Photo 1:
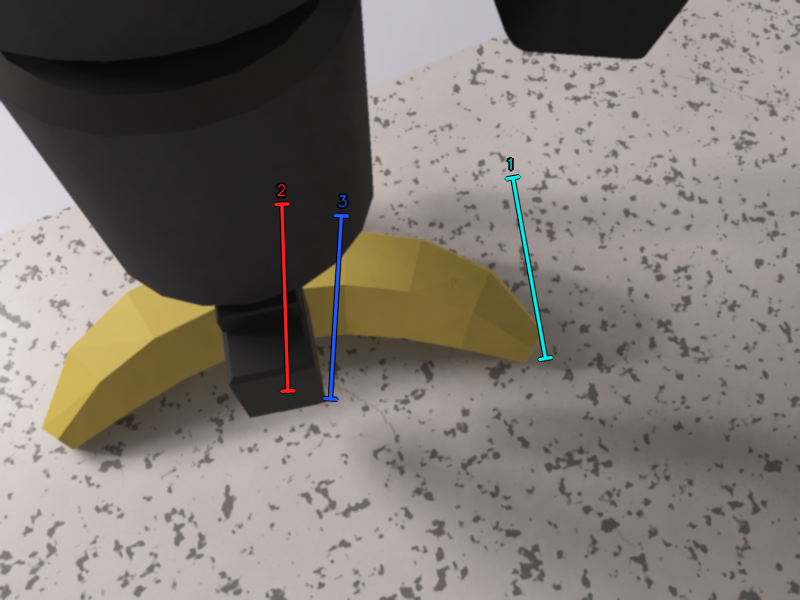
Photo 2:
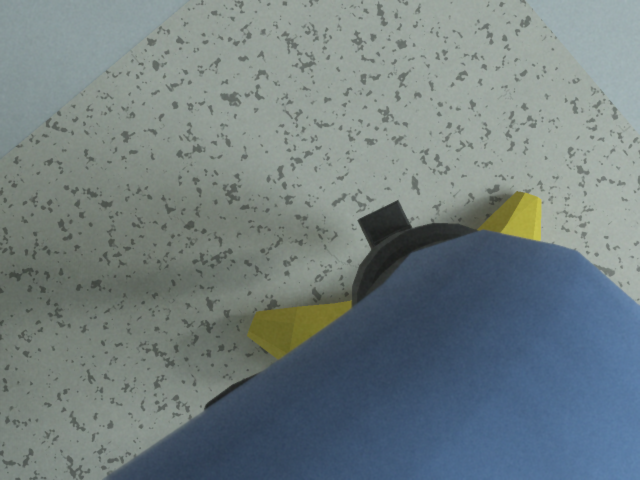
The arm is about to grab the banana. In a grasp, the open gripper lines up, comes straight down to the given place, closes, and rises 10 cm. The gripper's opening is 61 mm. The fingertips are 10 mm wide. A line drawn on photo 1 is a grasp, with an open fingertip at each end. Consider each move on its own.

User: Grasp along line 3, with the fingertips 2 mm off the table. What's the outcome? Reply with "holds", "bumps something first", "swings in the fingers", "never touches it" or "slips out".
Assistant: holds

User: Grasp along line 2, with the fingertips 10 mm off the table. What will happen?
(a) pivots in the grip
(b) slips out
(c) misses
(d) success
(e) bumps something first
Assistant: d
